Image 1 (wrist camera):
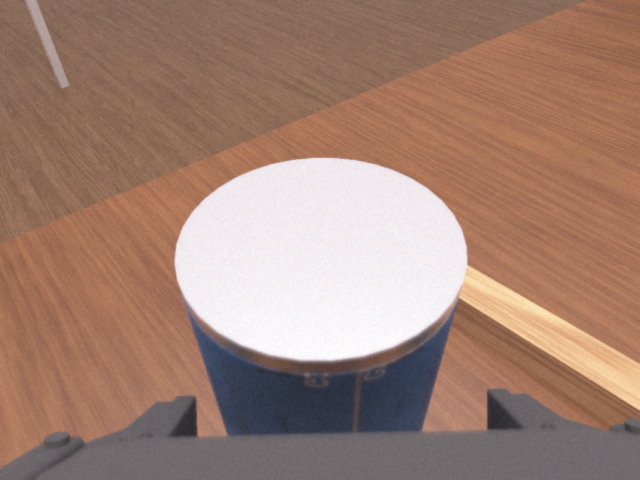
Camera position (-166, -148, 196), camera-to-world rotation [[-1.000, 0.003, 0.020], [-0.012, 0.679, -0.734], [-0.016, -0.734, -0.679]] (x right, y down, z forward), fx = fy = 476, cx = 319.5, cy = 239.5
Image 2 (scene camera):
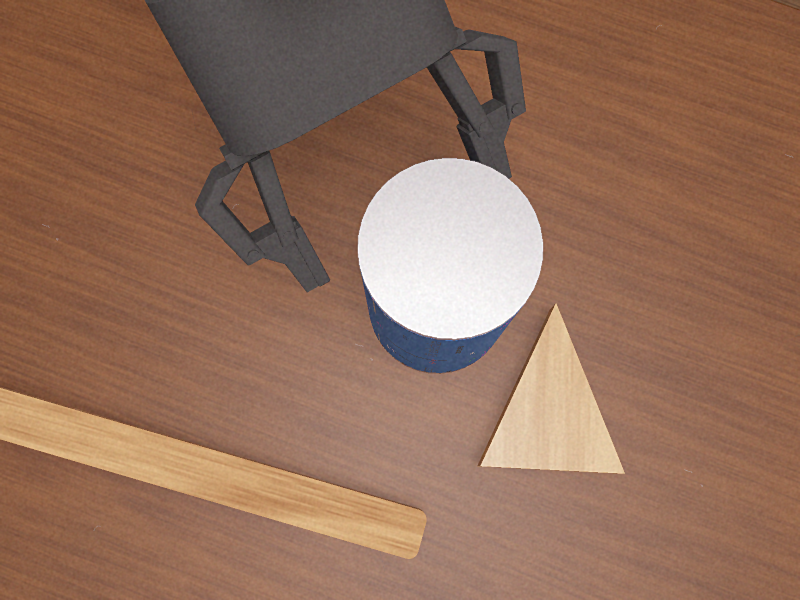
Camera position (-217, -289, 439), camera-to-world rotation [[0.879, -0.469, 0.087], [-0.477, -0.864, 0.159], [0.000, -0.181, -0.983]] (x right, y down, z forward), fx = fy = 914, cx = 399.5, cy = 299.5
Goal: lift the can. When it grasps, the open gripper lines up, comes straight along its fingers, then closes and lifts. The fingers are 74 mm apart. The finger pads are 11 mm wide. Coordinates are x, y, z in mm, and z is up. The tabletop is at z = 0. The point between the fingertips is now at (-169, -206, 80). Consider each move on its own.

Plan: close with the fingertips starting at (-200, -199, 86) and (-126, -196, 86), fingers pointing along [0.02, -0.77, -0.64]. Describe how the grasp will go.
It slips out as the fingers close.

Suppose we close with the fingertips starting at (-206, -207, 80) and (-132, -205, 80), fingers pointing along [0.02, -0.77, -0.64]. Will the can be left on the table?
Yes.

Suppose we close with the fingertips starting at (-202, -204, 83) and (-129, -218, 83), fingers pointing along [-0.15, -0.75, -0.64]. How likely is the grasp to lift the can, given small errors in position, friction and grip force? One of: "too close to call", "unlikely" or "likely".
too close to call

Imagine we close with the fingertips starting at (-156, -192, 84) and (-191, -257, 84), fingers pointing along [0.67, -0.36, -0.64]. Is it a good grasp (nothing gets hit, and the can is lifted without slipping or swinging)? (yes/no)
yes
